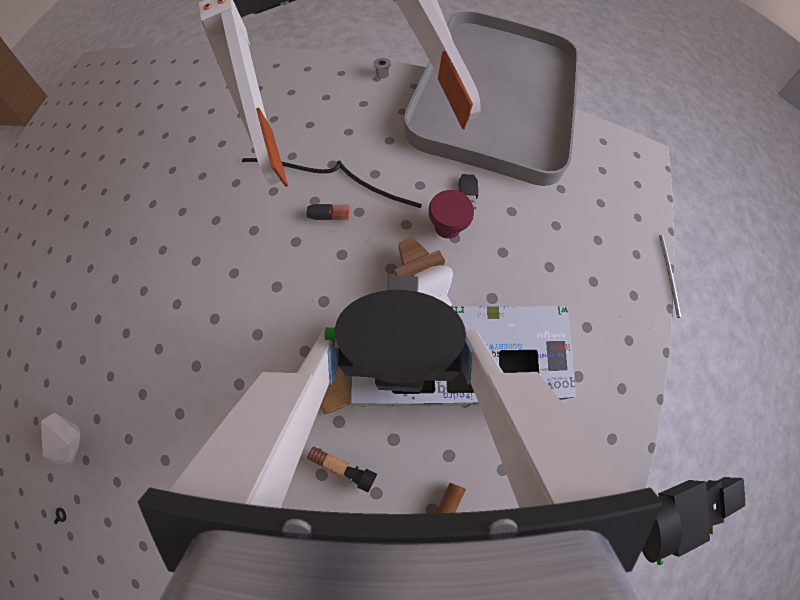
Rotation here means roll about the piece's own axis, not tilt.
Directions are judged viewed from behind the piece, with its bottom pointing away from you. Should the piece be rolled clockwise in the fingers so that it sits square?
no
